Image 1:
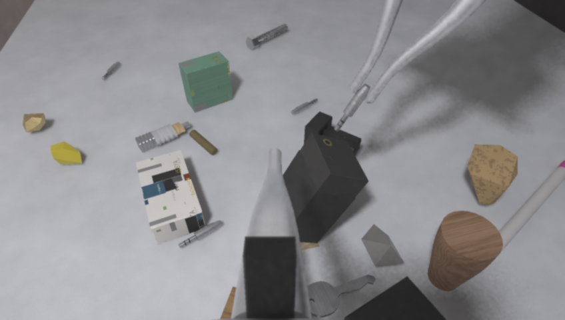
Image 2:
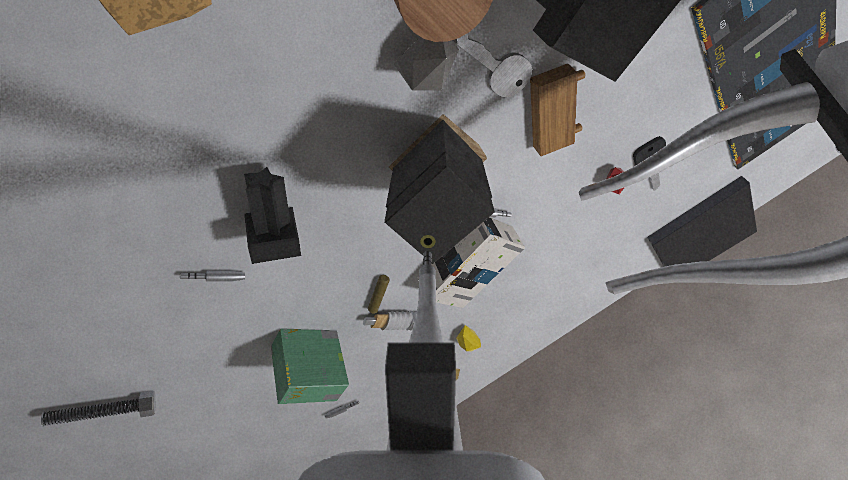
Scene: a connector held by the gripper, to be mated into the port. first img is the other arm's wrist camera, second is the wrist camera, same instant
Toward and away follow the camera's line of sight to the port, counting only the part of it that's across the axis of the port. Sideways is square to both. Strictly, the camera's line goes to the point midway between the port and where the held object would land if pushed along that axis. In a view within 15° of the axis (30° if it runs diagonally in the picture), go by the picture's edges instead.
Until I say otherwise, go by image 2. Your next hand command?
It's lined up and straight, so push it straight in.
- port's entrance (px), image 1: (327, 142)
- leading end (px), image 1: (336, 129)
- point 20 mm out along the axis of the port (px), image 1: (343, 119)
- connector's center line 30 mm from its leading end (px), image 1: (361, 93)
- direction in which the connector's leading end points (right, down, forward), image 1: [-0.43, 0.70, 0.57]
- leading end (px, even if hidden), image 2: (427, 253)
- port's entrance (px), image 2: (427, 241)
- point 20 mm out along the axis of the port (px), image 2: (427, 264)
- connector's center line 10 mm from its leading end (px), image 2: (427, 266)
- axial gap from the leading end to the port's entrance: 11.1 mm
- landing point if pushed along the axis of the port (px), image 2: (427, 241)
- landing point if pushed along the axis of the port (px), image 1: (327, 142)
